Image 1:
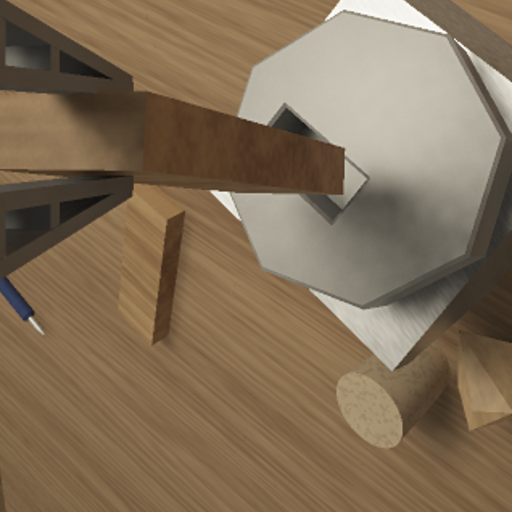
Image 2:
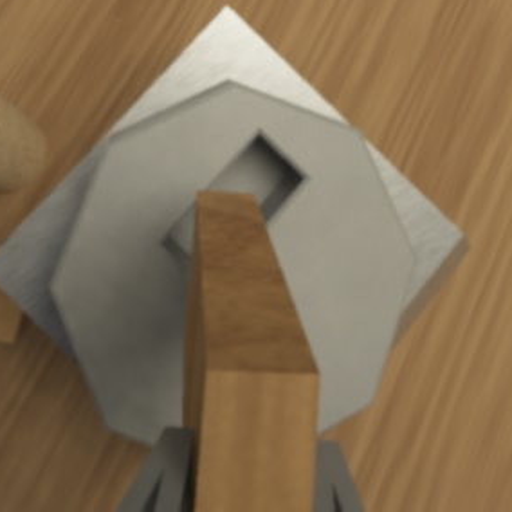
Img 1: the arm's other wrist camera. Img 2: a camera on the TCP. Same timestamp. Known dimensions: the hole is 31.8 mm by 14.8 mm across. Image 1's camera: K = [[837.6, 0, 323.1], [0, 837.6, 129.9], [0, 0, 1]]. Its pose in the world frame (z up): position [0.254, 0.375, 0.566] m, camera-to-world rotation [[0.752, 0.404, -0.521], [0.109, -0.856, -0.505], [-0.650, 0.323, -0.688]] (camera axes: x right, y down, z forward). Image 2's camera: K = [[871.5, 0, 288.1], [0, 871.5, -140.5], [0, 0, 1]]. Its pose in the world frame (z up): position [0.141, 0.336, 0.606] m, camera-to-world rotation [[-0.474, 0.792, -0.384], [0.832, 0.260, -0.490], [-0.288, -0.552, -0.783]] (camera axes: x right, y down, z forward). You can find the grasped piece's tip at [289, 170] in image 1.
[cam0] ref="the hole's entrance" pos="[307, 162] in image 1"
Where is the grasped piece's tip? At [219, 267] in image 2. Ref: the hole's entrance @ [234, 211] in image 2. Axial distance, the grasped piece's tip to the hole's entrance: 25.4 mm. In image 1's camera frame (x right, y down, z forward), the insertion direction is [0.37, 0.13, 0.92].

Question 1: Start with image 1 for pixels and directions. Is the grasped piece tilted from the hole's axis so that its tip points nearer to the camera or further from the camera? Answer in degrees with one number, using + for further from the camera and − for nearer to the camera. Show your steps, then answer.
Tip at [289, 170]
50 mm back along its center line: [189, 153]
If it were straight, that would be at [181, 146]
The difference has a component of 8.7 px nearer to the camera
At about 4.55 px/mm, that's 8.7 / 4.55 = 1.9 mm
Its rear end leans asin(1.9 / 50) = 2° that way, so its tip points further from the camera
So: 2

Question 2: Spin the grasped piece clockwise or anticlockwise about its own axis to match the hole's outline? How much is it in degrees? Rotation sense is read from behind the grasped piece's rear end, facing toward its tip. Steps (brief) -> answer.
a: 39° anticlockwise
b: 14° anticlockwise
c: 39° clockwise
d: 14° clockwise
Across its tip, its midline runs from [288, 193] to [290, 147]
Matched to the hole, that would run from [275, 188] to [303, 153]
So it's rolled about 39° anticlockwise
So: c

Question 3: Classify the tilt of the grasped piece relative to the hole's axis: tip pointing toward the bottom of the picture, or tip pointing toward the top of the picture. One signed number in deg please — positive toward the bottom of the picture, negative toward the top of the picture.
-1

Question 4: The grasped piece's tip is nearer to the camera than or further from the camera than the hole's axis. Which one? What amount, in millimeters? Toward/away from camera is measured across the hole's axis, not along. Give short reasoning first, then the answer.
Tip at [289, 170], hole at [307, 162]
Gap along the axis ≈ 25.4 mm
Pushed straight in, it lands at [327, 179]
Its miss has a component of 23.0 px nearer to the camera
Scale that way ≈ 3.37 px/mm
Offset = 23.0 / 3.37 = 6.8 mm
So: 6.8 mm nearer

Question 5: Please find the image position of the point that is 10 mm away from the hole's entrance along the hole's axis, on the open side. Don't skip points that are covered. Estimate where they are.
[293, 158]

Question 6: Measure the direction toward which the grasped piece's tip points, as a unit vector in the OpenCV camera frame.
[0.34, 0.11, 0.93]

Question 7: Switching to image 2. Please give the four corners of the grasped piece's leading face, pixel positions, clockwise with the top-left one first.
[197, 190], [253, 193], [241, 347], [183, 345]

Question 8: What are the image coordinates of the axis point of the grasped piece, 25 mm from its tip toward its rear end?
[224, 311]

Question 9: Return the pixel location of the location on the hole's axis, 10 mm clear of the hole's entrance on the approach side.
[238, 220]

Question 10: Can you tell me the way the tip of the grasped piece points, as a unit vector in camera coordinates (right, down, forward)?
[-0.11, 0.17, 0.98]

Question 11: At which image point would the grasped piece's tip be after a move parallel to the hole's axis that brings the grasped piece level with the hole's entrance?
[211, 239]

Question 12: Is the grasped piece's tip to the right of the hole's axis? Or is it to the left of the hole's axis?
left

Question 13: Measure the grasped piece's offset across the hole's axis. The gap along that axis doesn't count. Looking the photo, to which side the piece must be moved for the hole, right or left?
Right
